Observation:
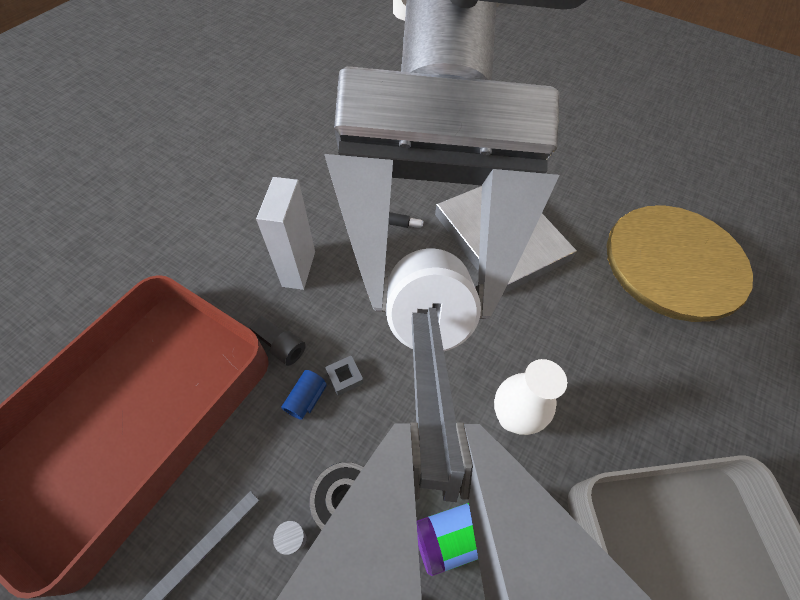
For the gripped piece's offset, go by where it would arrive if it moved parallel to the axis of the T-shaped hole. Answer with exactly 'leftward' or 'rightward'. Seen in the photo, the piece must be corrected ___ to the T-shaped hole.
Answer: rightward
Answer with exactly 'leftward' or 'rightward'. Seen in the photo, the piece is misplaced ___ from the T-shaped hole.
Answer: leftward
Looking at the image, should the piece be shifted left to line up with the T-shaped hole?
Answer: No
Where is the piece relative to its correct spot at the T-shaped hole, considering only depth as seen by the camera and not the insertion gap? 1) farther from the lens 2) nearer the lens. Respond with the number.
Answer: 2
